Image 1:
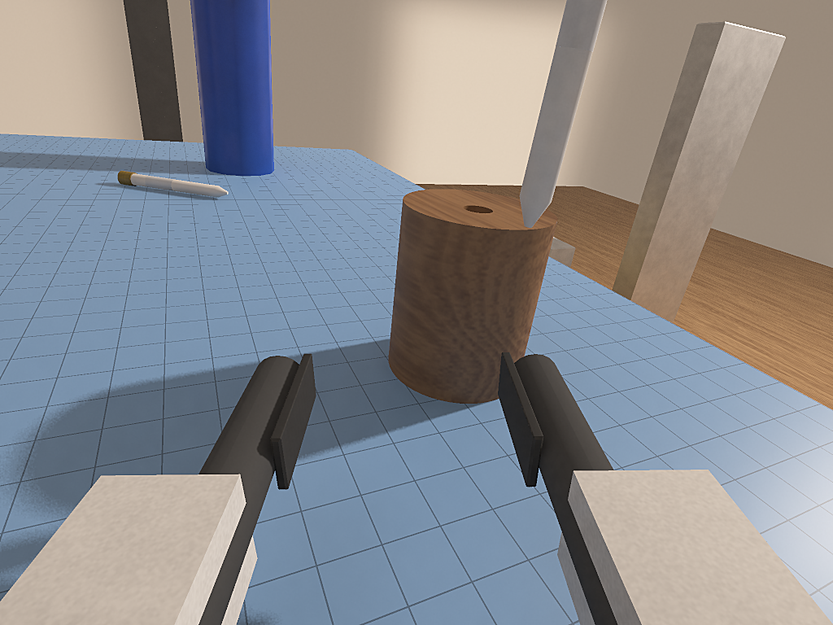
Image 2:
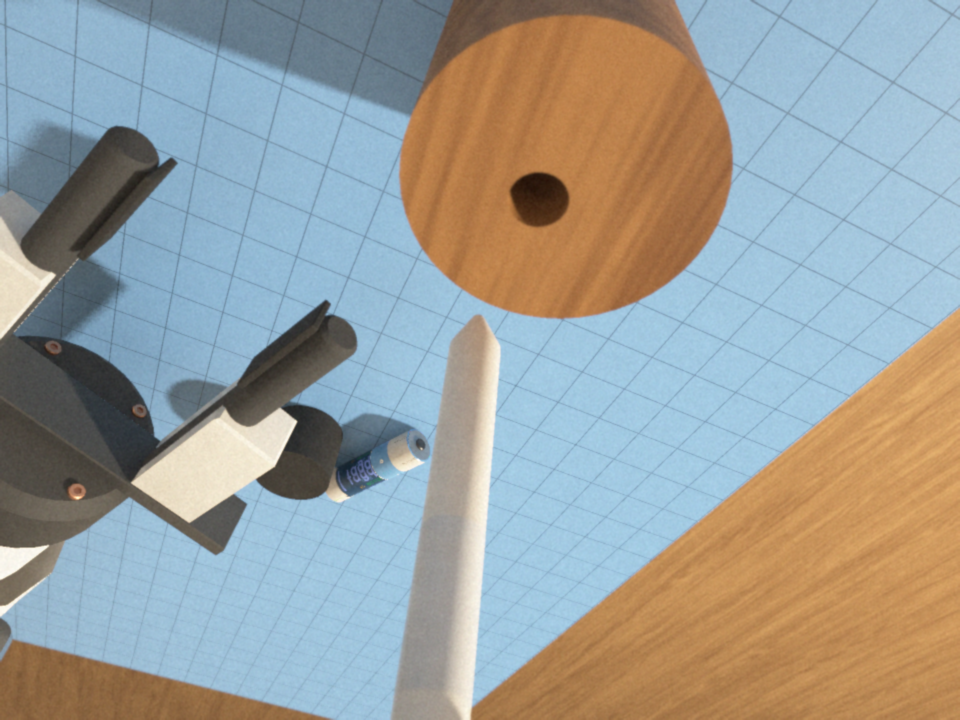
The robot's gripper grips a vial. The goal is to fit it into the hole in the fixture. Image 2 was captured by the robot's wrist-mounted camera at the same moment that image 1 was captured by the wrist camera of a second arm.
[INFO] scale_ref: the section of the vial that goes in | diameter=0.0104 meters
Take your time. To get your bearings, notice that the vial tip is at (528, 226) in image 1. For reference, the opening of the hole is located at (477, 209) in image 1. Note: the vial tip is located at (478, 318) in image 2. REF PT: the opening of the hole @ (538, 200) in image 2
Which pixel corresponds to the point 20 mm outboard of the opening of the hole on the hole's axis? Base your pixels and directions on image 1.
(486, 155)
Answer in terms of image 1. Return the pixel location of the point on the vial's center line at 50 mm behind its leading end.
(572, 56)
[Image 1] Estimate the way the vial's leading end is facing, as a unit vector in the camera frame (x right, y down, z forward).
[-0.13, 0.87, 0.47]
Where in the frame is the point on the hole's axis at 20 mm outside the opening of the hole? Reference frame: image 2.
(536, 260)
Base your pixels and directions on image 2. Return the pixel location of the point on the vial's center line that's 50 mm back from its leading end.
(453, 522)
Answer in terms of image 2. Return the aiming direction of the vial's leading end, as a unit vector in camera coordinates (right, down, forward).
[0.08, -0.70, 0.71]
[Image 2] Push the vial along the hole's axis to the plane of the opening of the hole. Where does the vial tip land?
(479, 312)
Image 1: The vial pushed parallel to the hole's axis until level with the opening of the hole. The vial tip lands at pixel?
(526, 232)
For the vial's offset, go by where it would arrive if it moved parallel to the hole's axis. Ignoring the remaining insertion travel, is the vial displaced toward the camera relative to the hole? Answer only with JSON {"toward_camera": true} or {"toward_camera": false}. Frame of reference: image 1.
{"toward_camera": true}
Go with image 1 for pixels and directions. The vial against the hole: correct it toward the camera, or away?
away
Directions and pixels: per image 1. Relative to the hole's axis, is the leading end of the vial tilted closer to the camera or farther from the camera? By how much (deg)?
farther, 1°
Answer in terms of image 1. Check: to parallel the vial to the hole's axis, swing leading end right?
yes
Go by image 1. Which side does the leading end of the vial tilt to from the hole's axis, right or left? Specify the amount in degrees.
left, 2°
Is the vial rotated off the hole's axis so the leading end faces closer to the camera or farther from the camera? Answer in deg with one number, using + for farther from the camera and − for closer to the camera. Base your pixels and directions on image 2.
-2
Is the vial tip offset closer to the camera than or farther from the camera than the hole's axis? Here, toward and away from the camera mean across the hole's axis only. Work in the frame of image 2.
farther
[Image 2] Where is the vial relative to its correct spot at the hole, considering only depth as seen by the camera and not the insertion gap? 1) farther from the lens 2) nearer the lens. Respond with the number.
1
